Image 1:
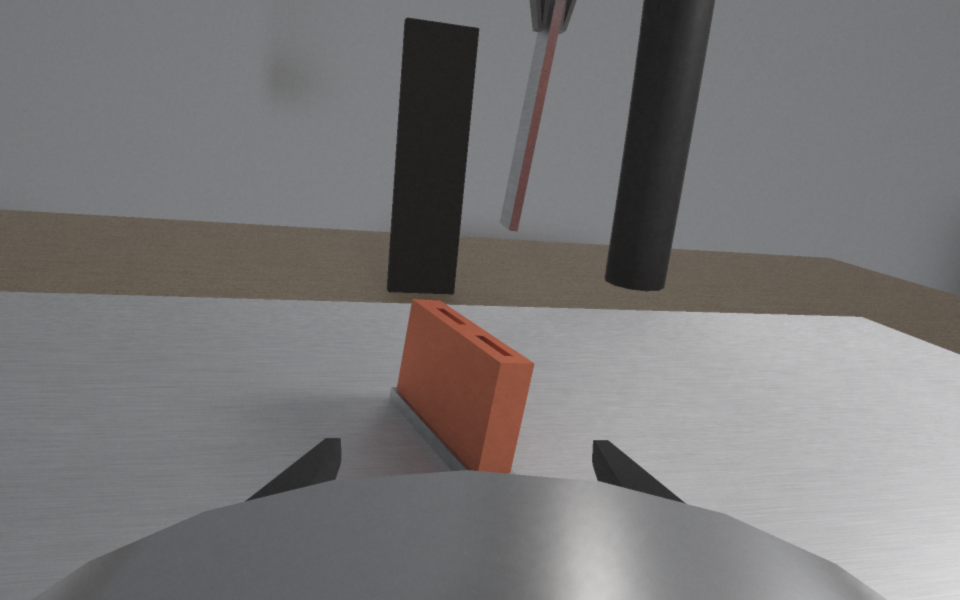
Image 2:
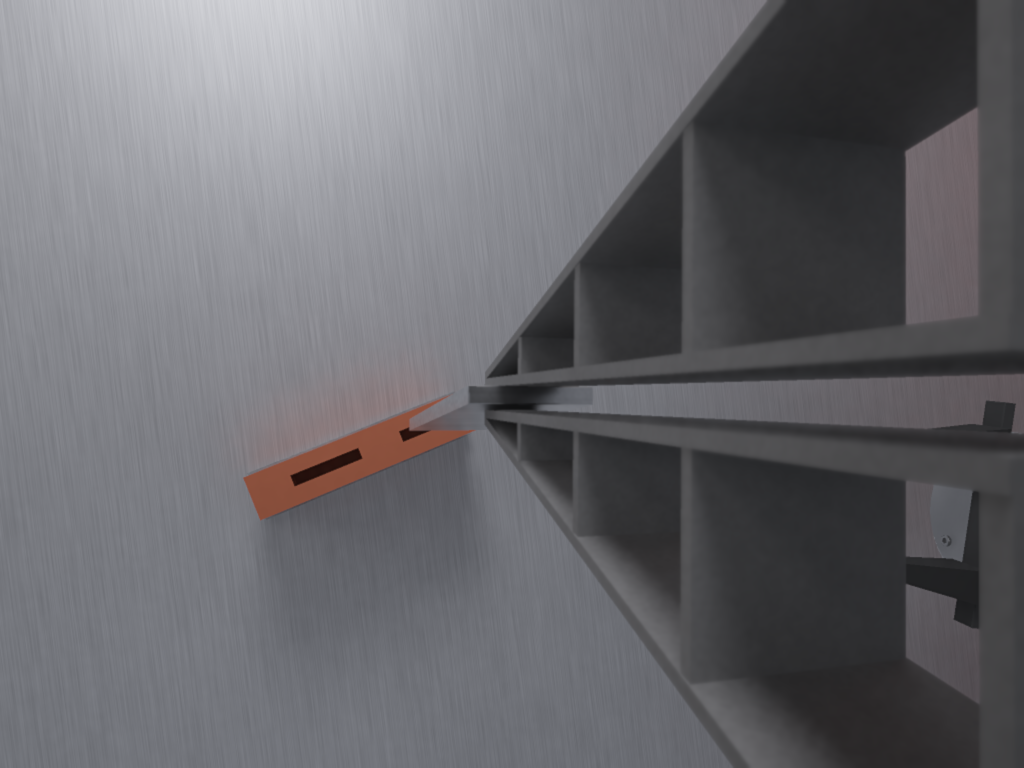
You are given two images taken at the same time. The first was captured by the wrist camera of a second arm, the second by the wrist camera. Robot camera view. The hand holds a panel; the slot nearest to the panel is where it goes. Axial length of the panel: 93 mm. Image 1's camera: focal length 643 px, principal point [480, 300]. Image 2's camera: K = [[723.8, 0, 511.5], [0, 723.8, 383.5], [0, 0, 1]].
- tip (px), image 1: [508, 227]
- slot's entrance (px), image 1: [493, 345]
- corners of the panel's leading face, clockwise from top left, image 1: [499, 222], [507, 224], [517, 231], [508, 230]
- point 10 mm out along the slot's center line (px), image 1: [497, 323]
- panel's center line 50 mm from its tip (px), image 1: [532, 106]
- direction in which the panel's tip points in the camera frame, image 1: [-0.19, 0.96, 0.21]
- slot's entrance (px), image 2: [432, 423]
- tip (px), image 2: [449, 424]
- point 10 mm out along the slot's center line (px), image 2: [436, 422]
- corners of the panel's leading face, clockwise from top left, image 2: [409, 419], [488, 419], [488, 430], [409, 430]
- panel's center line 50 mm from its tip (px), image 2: [484, 412]
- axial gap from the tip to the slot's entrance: 51.9 mm
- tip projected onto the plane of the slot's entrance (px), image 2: [426, 433]
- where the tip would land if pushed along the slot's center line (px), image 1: [484, 342]
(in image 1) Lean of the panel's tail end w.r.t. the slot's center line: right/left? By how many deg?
0°
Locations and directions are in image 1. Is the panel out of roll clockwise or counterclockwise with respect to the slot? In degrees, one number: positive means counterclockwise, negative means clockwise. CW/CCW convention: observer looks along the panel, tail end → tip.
-22
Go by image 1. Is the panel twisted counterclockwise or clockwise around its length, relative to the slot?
clockwise
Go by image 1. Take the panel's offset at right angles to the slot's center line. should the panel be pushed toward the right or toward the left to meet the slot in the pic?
toward the right
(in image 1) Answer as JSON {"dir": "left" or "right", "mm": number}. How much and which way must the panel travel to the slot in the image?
{"dir": "right", "mm": 4.0}
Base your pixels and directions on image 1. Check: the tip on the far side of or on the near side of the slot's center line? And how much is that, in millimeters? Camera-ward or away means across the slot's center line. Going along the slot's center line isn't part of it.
far side, 1.7 mm
